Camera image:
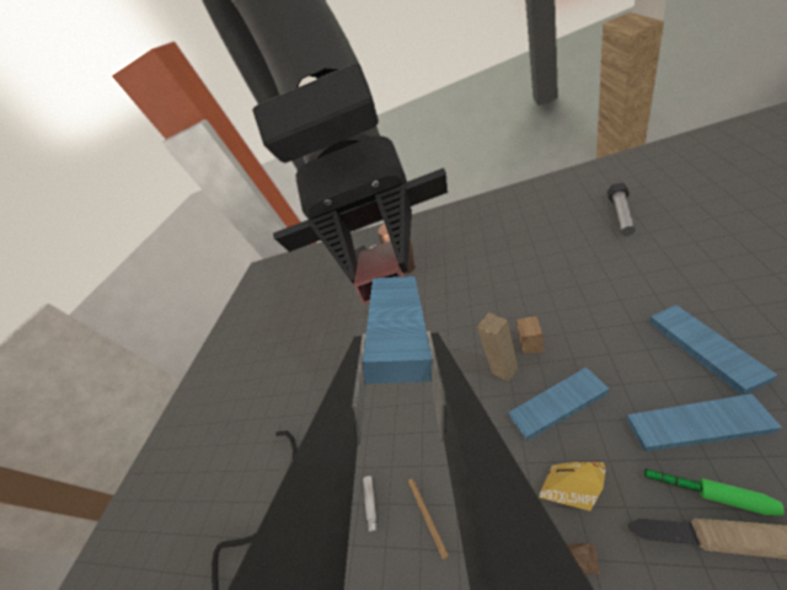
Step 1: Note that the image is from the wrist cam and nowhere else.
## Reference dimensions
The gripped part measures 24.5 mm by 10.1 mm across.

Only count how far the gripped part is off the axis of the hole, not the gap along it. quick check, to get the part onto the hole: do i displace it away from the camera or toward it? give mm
away from the camera, 1.2 mm
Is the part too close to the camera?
Yes.
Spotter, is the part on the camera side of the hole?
Yes
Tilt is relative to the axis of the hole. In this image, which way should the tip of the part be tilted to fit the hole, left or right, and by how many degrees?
Left, 2 degrees
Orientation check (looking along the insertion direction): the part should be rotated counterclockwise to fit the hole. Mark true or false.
True
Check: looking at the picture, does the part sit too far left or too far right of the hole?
Too far right
